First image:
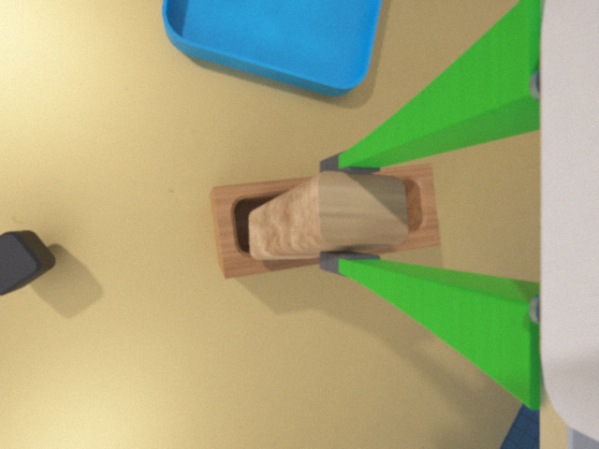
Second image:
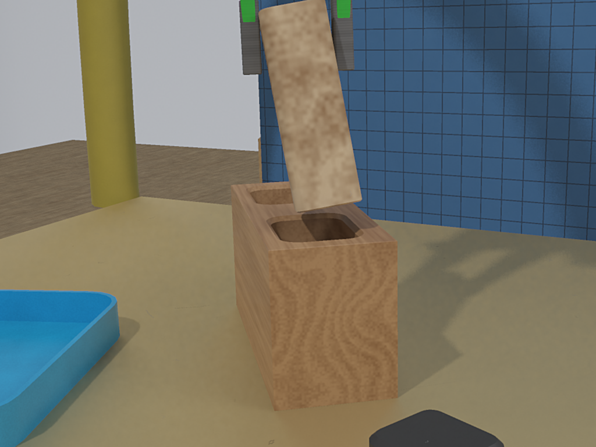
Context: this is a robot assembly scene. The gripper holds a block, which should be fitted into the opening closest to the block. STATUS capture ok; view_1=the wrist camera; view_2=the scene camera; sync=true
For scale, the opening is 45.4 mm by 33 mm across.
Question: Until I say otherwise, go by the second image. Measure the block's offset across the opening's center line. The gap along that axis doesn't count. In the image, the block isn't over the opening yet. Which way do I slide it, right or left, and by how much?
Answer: Left, 6.2 mm
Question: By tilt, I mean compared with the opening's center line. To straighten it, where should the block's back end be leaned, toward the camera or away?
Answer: It should be leaned toward the camera.
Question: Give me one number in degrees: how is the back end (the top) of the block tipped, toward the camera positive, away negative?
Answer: -10°
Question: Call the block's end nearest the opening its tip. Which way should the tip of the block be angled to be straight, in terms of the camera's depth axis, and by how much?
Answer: Away from the camera, 10°
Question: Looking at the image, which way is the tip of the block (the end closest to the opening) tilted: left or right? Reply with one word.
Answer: right
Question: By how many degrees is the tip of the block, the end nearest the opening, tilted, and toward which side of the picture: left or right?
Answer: 9° to the right
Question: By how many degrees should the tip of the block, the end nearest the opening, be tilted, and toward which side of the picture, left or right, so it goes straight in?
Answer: 9° to the left
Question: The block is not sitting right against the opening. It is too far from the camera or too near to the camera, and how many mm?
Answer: Too far from the camera, by 3.8 mm.
